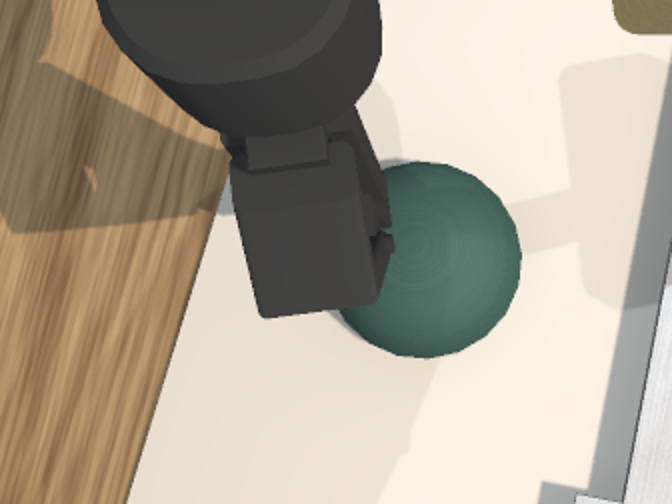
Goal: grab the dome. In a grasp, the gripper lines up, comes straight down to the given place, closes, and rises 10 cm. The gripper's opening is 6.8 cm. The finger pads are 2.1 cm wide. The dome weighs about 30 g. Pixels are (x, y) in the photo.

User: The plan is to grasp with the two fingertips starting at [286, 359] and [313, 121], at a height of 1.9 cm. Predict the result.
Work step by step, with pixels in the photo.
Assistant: Way in: clear.
Between the pads: nothing. They close 0.1 cm to the side of it.
Answer: The fingers miss it, and close on air.
